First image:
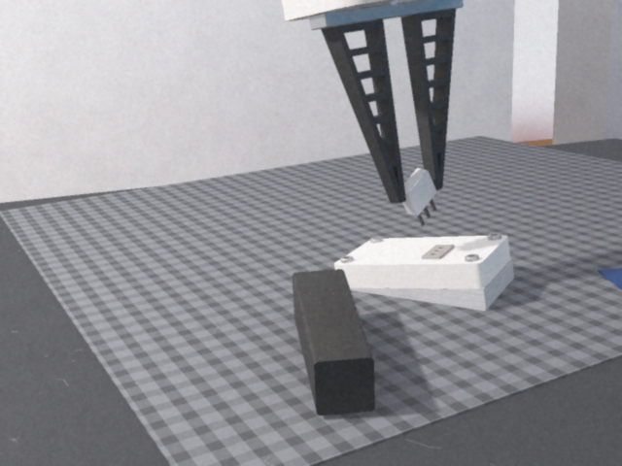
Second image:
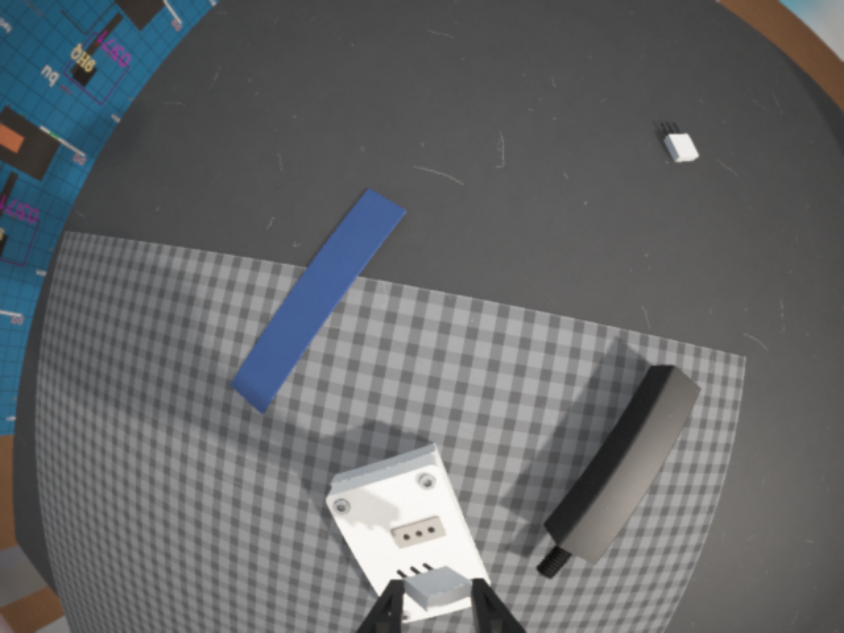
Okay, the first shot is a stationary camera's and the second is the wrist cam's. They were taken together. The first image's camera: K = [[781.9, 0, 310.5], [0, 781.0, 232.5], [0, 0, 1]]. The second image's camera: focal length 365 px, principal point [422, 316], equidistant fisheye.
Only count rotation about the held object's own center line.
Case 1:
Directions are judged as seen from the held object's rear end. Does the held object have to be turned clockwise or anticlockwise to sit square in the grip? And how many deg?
3 degrees clockwise

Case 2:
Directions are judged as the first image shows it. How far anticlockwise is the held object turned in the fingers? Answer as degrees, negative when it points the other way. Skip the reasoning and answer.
3
